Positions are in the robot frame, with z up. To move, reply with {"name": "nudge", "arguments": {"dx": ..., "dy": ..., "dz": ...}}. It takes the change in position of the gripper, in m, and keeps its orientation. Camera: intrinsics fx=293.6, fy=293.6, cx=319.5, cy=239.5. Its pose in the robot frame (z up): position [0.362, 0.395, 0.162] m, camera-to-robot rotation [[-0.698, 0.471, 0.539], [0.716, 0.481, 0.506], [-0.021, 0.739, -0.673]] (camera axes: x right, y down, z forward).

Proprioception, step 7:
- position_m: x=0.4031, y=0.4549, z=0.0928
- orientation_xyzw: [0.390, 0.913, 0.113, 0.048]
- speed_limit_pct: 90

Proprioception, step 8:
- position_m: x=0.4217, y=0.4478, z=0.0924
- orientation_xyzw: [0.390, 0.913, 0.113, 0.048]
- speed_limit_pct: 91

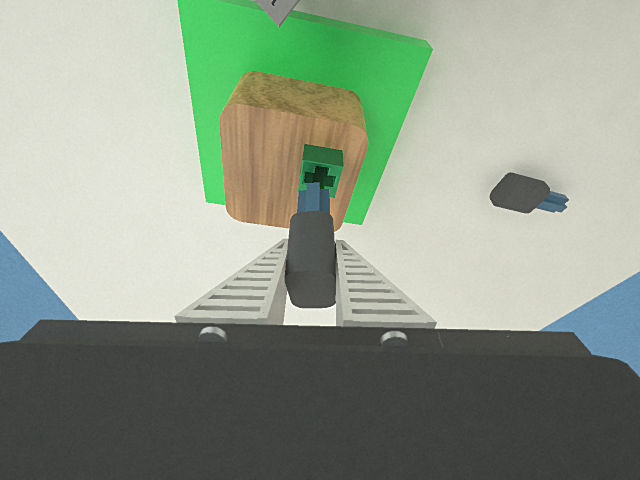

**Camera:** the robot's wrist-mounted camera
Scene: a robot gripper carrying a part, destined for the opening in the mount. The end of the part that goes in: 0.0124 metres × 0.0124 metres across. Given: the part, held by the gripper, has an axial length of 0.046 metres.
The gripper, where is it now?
x=0.4217, y=0.4478, z=0.0924
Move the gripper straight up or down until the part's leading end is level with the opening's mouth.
{"name": "nudge", "arguments": {"dx": 0.0000, "dy": 0.0000, "dz": -0.0072}}
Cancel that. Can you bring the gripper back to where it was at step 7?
{"name": "nudge", "arguments": {"dx": -0.0186, "dy": 0.0071, "dz": 0.0004}}
